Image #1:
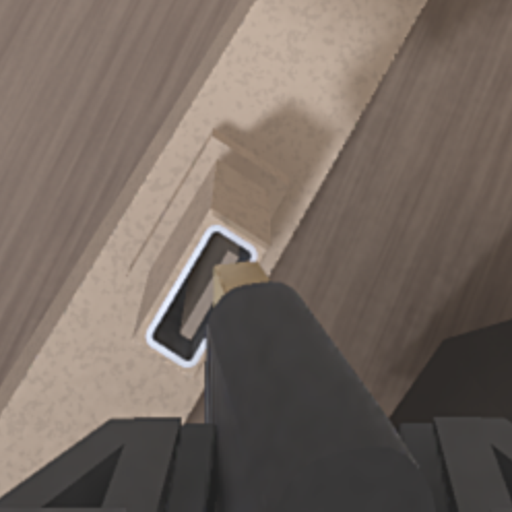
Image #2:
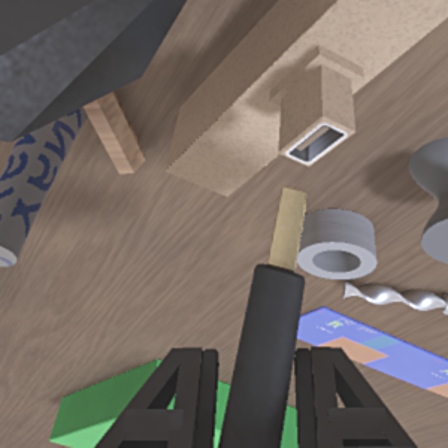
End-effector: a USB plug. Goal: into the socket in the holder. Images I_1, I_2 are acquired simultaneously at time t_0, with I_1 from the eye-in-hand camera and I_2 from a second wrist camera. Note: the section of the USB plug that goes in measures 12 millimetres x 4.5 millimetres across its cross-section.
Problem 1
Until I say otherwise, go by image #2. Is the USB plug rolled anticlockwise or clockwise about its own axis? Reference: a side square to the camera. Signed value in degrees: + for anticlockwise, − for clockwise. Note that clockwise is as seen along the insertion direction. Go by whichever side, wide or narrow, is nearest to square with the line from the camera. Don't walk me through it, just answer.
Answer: +2
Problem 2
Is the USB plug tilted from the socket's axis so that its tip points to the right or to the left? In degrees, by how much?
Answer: 10° right
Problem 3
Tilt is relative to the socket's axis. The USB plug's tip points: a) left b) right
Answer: b
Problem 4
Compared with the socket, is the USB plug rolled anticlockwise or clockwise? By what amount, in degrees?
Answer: 33° anticlockwise
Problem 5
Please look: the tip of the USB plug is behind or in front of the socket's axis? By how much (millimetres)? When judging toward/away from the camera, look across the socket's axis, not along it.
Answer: 1.6 mm behind
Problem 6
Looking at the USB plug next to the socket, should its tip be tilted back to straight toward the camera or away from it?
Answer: Its tip should be tilted back away from the camera.
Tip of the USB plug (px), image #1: (236, 336)
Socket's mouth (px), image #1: (202, 295)
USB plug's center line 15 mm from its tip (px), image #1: (264, 407)
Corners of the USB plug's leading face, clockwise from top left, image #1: (213, 264), (258, 259), (261, 412), (212, 420)
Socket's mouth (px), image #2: (315, 144)
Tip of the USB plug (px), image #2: (294, 196)
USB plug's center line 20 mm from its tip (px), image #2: (270, 333)
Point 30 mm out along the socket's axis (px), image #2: (317, 329)
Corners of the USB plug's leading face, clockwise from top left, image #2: (282, 185), (307, 191), (305, 207), (283, 201)
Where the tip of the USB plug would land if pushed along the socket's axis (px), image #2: (295, 147)
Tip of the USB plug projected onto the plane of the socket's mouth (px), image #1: (238, 276)
